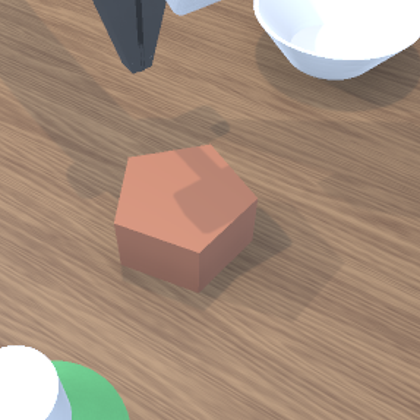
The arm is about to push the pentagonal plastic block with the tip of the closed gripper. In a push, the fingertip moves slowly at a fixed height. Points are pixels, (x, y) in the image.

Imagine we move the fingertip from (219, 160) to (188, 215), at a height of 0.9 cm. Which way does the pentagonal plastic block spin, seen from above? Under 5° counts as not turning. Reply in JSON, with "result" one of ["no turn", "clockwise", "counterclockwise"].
{"result": "no turn"}
